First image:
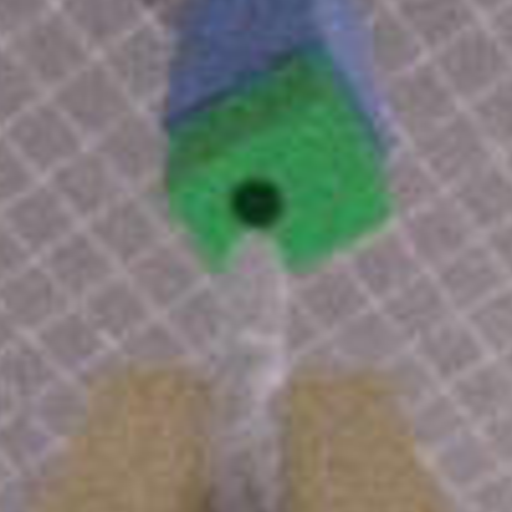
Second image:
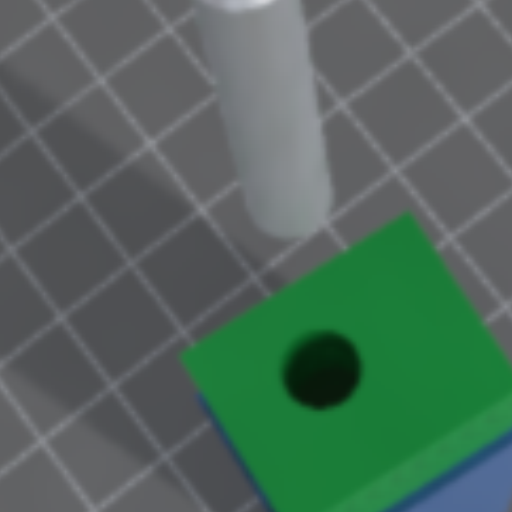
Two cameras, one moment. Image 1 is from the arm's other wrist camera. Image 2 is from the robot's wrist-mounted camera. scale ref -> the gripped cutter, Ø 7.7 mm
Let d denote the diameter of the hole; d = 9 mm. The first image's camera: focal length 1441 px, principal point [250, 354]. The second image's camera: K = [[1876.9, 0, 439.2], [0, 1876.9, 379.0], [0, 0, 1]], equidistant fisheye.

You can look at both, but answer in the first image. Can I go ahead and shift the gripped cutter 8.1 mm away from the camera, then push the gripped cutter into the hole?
Not yet. Tilt the gripped cutter's tail end 8 degrees away from the camera, pivoting on its leading end. Then make that move, and guide it straight in.
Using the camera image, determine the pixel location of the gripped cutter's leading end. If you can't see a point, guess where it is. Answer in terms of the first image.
[254, 259]
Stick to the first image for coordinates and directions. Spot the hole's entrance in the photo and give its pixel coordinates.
[256, 203]
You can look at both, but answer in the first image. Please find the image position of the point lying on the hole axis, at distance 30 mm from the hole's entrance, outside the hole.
[255, 280]
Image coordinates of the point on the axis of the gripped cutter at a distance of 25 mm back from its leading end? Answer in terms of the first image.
[251, 316]
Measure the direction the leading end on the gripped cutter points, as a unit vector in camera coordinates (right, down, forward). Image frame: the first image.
[0.01, -0.34, 0.94]
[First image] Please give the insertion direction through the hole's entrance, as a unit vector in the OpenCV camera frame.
[0.01, -0.47, 0.88]
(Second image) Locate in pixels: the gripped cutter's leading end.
[290, 202]
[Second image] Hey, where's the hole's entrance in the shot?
[320, 369]
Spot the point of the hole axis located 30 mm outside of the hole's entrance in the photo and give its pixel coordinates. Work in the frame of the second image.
[299, 314]
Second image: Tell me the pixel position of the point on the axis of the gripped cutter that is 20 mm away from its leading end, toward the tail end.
[268, 103]
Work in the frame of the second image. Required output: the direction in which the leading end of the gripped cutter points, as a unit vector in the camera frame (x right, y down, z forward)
[0.01, 0.31, 0.95]
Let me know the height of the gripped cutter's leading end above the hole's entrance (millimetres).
40.6
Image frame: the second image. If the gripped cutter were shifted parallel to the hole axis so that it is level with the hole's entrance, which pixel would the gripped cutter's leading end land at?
[320, 297]
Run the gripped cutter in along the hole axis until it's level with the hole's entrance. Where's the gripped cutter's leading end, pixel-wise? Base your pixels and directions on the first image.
[256, 157]
